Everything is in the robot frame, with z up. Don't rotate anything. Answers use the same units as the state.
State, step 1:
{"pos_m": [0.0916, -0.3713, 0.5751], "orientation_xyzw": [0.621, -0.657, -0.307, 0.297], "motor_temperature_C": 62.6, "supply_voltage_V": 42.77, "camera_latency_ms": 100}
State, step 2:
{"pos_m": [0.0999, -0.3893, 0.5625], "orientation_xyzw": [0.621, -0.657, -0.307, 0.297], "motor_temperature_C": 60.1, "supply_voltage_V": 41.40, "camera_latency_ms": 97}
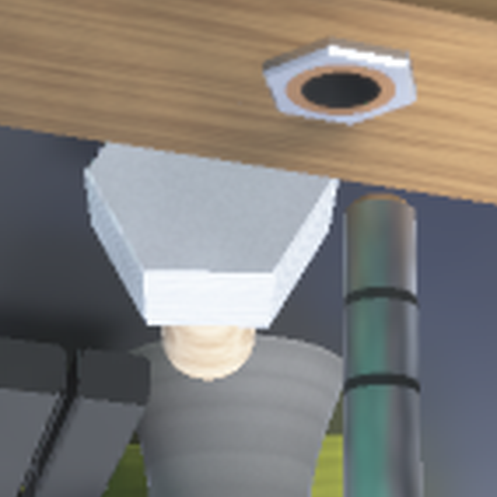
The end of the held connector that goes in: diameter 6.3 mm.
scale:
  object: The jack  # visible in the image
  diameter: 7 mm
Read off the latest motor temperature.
60.1 C
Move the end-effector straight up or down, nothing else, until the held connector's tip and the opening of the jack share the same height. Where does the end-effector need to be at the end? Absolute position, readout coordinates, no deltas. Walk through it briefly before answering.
Now at [0.0999, -0.3893, 0.5625]
Move by [0.0000, 0.0000, -0.0075]
x: 0.0999 + 0.0000 = 0.0999
y: -0.3893 + 0.0000 = -0.3893
z: 0.5625 - 0.0075 = 0.5550
=> [0.0999, -0.3893, 0.5550]
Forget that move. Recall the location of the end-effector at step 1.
[0.0916, -0.3713, 0.5751]
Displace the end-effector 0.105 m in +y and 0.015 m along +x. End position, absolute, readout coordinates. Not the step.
[0.1149, -0.2843, 0.5625]
